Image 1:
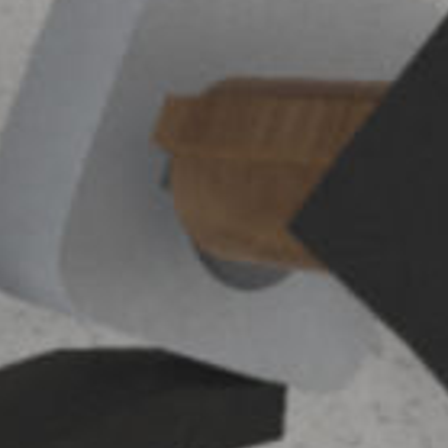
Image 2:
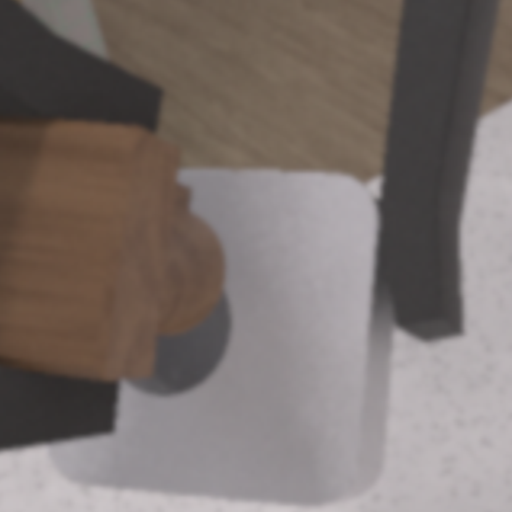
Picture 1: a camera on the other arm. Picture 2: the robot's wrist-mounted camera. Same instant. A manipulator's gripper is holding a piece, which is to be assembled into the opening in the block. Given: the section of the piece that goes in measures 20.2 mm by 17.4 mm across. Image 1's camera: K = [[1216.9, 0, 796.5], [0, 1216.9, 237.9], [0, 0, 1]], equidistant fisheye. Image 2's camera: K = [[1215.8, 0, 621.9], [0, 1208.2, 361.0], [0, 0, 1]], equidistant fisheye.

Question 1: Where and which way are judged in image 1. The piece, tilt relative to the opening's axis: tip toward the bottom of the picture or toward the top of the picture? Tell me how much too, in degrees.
2° down
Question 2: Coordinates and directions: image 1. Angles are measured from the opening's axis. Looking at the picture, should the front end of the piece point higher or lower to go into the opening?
higher
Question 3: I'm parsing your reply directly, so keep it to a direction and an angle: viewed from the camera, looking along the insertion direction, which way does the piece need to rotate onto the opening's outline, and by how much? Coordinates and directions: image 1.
counterclockwise 3°
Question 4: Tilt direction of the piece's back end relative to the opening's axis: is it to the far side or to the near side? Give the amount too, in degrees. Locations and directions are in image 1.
5° to the far side
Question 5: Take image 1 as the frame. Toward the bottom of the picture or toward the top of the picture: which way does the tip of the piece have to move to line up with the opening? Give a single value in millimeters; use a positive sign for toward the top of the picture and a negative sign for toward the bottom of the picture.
-2
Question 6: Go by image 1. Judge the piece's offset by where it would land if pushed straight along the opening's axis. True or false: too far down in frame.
False
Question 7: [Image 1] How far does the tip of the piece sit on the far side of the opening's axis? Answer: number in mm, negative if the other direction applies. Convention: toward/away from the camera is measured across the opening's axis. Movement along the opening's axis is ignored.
-7
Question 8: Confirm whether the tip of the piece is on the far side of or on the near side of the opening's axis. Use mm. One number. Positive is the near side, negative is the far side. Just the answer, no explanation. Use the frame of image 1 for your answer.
7
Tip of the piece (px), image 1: (236, 167)
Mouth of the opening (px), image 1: (259, 194)
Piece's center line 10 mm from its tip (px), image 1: (313, 174)
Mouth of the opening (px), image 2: (165, 324)
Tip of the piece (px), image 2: (165, 270)
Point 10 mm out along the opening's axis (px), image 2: (136, 317)
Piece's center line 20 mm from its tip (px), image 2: (111, 260)
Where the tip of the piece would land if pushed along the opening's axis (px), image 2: (174, 274)
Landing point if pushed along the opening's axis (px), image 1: (214, 164)
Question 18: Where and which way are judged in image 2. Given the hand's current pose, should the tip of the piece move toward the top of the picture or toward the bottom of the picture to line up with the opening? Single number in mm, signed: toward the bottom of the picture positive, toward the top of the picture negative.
7
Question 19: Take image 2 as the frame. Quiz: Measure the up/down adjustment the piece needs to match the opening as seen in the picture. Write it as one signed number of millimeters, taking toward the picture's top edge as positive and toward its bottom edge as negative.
-7 mm
